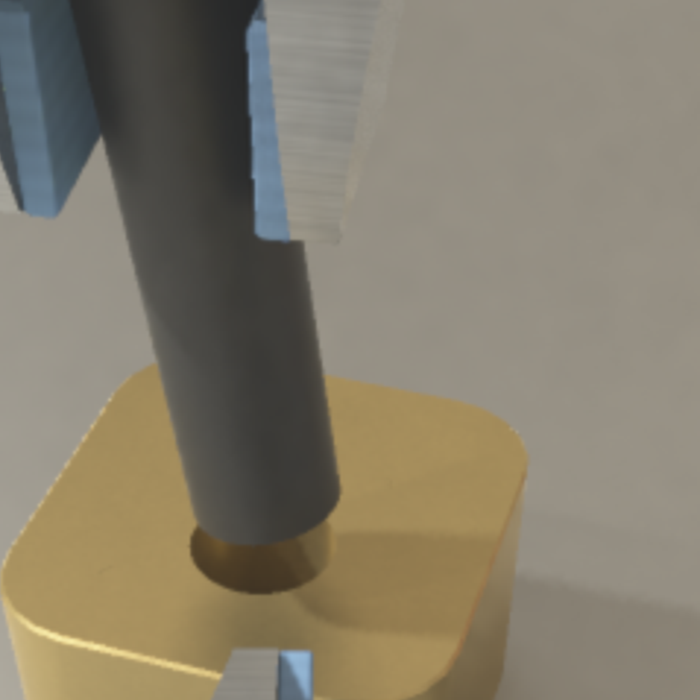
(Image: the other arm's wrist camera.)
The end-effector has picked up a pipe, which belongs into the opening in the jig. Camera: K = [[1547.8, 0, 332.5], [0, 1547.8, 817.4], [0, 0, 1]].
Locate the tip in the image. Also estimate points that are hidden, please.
(266, 497)
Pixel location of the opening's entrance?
(262, 543)
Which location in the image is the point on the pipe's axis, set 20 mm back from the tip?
(224, 282)
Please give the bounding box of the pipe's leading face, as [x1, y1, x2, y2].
[192, 452, 340, 545]
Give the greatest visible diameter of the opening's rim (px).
146
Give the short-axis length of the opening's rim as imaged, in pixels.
98
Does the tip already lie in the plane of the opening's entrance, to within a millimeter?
No
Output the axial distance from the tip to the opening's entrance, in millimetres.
9
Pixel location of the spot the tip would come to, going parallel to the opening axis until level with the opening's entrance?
(270, 571)
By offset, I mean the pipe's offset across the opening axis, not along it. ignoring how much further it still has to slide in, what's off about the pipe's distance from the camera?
it's too close
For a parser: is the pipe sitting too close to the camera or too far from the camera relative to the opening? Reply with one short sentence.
It is too close to the camera.
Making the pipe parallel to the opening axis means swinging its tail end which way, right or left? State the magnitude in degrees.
6.9 degrees right
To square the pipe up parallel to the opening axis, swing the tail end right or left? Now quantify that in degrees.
6.9 degrees right
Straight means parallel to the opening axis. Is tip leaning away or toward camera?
toward
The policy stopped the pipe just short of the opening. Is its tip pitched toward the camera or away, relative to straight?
Its tip is pitched toward the camera.
